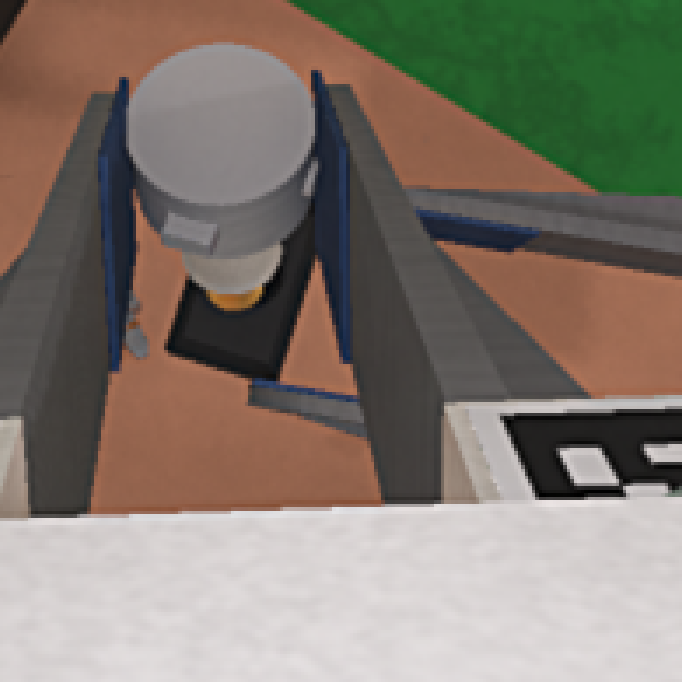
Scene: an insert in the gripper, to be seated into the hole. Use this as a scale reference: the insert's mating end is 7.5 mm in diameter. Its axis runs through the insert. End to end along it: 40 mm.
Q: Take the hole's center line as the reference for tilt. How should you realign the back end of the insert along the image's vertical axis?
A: Tilt it down
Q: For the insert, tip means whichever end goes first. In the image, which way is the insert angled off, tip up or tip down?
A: Tip down
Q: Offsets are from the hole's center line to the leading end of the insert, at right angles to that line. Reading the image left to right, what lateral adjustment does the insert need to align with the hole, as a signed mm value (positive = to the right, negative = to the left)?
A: +2.5 mm
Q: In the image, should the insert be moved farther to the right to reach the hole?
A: Yes
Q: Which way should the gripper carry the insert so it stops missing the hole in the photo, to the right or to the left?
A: It should carry it to the right.
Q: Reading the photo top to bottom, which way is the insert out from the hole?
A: Toward the bottom
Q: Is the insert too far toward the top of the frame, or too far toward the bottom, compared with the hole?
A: Too far toward the bottom
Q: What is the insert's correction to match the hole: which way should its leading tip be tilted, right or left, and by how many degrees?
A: Left, 2 degrees
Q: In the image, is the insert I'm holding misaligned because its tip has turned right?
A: Yes
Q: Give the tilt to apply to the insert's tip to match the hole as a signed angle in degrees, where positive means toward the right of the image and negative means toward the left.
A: -2°
